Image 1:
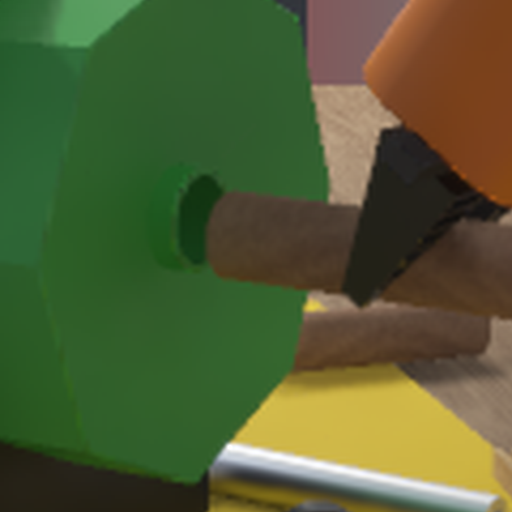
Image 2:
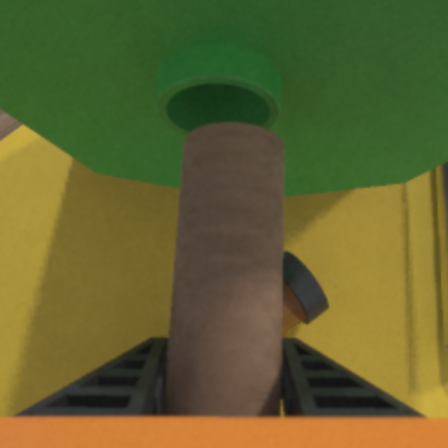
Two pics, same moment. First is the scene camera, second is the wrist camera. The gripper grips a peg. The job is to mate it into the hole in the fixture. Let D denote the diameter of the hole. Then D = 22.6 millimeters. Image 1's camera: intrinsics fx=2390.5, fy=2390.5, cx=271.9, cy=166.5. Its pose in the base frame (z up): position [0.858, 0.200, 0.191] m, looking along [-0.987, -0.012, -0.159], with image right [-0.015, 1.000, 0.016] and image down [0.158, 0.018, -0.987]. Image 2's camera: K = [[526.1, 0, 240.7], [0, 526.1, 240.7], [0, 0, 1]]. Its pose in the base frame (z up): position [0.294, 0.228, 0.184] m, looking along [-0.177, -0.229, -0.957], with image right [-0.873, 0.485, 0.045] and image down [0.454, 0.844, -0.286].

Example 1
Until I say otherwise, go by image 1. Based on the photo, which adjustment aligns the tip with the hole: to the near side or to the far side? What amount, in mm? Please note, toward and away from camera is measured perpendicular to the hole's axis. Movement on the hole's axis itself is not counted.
Near side, 4.4 mm
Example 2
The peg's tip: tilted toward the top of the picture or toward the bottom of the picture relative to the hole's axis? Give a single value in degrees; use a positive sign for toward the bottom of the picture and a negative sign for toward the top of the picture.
0
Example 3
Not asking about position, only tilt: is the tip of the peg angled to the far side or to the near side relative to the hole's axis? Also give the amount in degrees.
Far side, 1°
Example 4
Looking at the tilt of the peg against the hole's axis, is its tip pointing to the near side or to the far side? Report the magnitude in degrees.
Far side, 1°
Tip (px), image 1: [230, 234]
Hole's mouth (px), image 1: [201, 219]
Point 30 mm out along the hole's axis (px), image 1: [304, 232]
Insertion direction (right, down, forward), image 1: [-0.86, -0.09, 0.50]
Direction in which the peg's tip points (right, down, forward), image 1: [-0.85, -0.10, 0.52]
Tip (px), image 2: [234, 147]
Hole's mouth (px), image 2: [218, 113]
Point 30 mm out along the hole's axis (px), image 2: [214, 245]
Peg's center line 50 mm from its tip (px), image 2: [223, 381]
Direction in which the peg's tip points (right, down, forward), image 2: [0.04, -0.96, 0.29]
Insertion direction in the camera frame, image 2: [0.01, -0.96, 0.29]
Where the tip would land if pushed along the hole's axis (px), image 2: [234, 122]
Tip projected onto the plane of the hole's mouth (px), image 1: [209, 232]
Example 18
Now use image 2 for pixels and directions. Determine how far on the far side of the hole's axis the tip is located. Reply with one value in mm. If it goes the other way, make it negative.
+3.8
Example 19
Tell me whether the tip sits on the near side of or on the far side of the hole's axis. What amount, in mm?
Far side, 3.8 mm
